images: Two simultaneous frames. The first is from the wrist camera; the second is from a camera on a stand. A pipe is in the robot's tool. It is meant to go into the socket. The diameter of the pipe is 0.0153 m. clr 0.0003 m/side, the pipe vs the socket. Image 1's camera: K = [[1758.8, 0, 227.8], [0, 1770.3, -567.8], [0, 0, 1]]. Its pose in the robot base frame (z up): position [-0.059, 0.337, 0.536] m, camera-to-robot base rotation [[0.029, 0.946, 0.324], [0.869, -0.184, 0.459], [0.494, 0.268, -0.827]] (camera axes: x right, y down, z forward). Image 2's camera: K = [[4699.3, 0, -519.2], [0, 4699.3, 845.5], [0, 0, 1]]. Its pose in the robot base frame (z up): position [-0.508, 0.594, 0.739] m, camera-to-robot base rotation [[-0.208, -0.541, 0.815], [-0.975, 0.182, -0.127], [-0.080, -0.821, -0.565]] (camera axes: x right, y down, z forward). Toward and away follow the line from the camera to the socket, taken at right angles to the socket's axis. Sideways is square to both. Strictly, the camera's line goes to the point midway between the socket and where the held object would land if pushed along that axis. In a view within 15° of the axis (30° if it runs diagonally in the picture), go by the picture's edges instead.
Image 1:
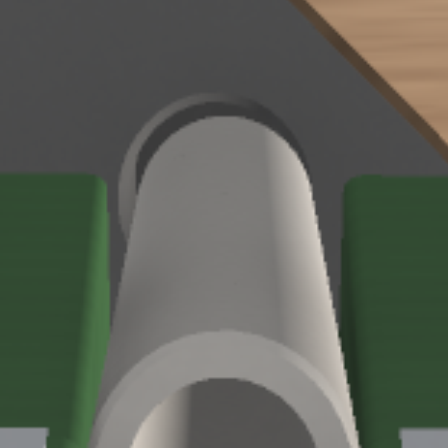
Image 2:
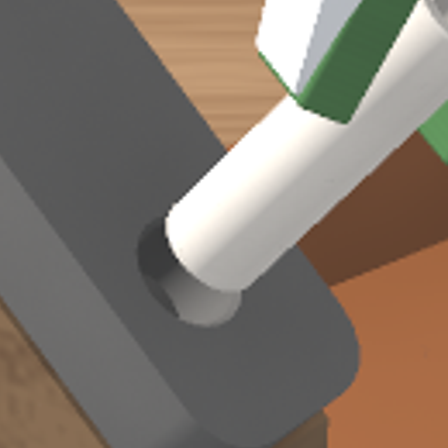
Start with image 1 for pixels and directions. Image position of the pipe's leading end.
(225, 209)
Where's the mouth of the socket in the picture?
(215, 196)
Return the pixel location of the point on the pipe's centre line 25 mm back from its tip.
(224, 297)
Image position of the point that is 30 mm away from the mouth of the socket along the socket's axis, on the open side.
(214, 258)
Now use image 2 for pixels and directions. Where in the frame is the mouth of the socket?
(189, 270)
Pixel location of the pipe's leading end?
(212, 245)
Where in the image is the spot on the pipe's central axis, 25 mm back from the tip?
(317, 145)
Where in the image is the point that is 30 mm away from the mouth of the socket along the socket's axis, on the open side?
(313, 168)
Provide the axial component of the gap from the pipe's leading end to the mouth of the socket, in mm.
7
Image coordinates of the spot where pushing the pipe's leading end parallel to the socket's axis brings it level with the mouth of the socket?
(184, 268)
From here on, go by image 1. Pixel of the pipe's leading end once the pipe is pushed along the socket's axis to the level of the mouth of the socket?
(224, 196)
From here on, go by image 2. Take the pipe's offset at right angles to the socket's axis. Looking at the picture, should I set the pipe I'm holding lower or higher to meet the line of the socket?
lower
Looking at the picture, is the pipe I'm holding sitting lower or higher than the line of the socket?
higher
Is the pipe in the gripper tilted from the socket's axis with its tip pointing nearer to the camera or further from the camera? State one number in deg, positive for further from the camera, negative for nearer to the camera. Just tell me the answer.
-4
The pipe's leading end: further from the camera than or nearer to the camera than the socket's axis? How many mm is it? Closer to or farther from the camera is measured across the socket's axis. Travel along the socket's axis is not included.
1 mm nearer
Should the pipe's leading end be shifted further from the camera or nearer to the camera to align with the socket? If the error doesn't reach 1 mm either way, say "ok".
ok
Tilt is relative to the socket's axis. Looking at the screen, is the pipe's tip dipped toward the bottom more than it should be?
Yes
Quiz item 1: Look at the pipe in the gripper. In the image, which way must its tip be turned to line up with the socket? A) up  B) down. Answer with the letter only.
A
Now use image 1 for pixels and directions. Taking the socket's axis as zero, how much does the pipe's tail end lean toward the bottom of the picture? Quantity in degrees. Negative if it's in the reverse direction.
5
